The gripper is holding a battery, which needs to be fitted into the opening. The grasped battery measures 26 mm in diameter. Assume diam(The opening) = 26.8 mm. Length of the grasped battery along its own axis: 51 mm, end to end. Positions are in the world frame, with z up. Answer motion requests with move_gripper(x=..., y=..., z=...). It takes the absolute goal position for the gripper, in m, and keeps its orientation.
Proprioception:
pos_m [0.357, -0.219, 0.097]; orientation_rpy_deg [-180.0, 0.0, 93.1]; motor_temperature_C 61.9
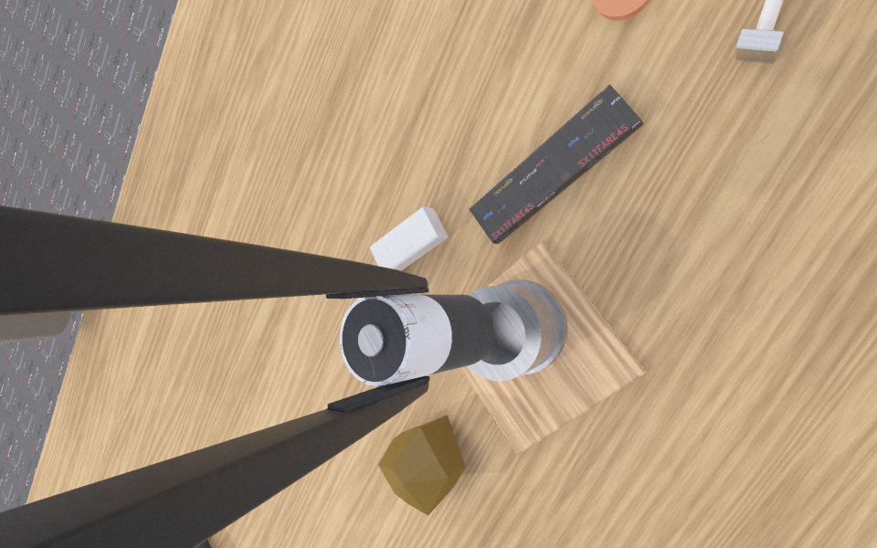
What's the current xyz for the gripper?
[0.357, -0.219, 0.097]

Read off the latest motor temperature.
61.9 C

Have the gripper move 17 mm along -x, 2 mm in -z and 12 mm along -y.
move_gripper(x=0.340, y=-0.231, z=0.095)
